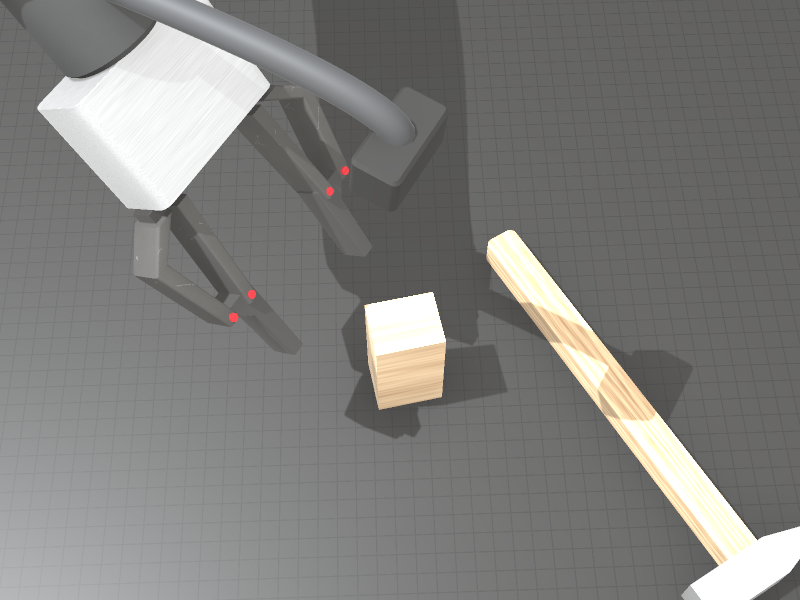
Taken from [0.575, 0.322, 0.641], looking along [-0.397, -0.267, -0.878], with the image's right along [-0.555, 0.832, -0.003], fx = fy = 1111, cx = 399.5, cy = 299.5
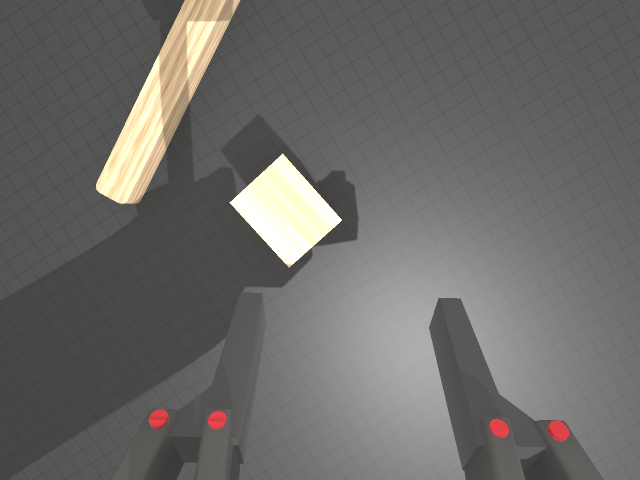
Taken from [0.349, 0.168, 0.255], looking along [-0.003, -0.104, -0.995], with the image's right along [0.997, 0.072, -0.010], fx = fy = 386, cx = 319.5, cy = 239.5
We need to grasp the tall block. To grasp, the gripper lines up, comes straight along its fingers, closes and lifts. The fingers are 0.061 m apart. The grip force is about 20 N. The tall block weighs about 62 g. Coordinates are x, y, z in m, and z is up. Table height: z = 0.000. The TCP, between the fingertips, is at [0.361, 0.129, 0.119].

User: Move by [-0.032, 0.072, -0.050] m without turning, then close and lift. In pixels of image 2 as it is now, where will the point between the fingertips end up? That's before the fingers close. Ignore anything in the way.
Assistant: [286, 126]

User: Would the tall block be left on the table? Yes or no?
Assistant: Yes

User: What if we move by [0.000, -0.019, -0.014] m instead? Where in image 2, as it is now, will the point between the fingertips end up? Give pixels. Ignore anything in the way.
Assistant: [342, 346]

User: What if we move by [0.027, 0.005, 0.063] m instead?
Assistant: [509, 389]
